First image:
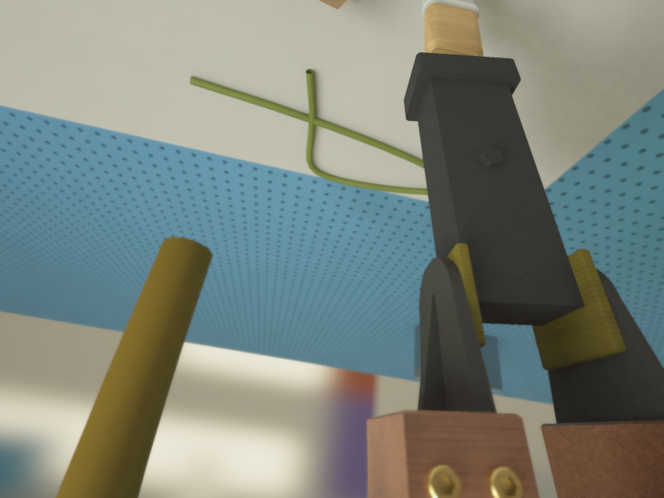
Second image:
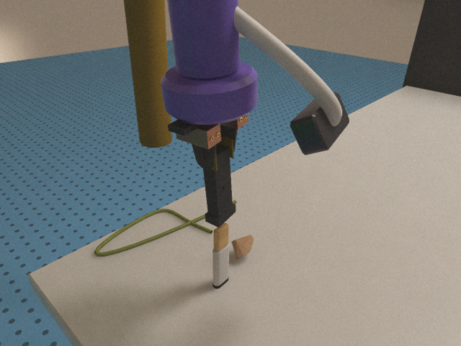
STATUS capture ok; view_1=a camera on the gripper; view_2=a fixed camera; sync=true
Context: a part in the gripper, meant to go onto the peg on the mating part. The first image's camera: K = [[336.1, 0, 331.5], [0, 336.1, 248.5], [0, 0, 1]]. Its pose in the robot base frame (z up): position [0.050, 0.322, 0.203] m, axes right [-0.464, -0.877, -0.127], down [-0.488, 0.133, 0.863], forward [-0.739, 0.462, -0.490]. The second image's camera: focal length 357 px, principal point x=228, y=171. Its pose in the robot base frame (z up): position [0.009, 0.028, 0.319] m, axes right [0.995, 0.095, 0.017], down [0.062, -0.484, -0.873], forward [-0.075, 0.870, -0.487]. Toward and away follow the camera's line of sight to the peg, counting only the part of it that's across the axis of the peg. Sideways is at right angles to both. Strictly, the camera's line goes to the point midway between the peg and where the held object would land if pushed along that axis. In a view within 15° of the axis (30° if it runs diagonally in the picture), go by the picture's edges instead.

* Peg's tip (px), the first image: x=454, y=57
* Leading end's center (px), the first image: x=455, y=81
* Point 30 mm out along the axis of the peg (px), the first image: x=459, y=114
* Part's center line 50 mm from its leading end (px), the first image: x=483, y=204
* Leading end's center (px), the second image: x=220, y=216
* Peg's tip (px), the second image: x=221, y=226
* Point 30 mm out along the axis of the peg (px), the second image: x=221, y=203
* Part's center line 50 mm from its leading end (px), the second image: x=217, y=176
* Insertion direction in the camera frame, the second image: [-0.02, 0.87, 0.49]
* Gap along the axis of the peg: 13.1 mm
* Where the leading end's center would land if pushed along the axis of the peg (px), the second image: x=220, y=226
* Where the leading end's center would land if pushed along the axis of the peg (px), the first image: x=453, y=58

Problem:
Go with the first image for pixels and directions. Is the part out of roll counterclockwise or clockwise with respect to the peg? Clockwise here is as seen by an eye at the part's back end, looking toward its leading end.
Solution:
Counterclockwise

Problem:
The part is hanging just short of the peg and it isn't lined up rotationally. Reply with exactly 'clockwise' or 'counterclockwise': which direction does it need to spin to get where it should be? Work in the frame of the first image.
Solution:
clockwise

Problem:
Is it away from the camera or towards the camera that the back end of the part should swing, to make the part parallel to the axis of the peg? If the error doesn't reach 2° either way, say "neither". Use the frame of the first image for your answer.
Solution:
Towards

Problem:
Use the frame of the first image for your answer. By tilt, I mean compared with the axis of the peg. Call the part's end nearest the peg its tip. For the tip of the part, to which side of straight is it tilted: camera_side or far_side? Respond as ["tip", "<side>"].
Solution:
["tip", "camera_side"]

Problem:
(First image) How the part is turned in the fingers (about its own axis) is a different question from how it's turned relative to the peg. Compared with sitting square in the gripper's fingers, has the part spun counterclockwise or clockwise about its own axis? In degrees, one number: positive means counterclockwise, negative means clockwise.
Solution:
0

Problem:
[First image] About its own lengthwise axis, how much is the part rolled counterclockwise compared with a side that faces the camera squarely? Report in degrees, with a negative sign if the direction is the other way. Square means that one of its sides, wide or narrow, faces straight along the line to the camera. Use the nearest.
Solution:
-31

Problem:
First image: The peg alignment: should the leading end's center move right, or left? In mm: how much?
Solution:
Right, 0.2 mm

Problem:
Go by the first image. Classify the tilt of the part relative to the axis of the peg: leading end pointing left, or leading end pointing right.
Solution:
Left
